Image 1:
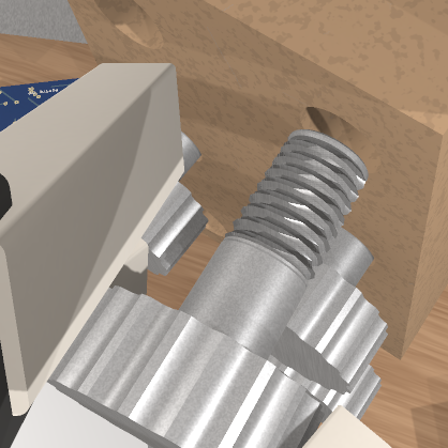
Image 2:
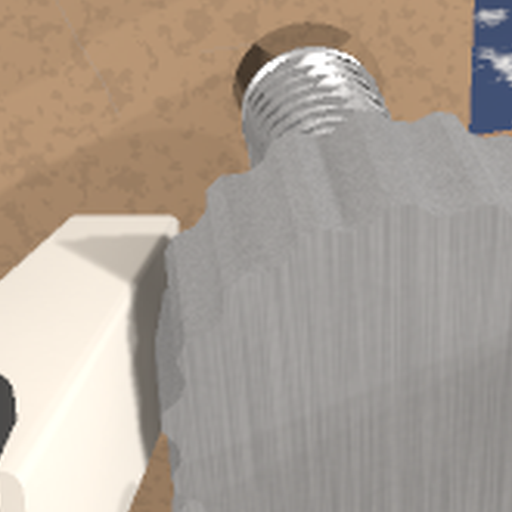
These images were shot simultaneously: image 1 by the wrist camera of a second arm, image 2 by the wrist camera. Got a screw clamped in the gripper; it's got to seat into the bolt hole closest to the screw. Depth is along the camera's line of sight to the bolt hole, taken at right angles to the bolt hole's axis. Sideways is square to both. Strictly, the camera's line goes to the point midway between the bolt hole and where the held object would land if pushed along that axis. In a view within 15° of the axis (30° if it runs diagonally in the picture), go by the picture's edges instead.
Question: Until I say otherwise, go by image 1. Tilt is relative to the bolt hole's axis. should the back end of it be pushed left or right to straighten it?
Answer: left
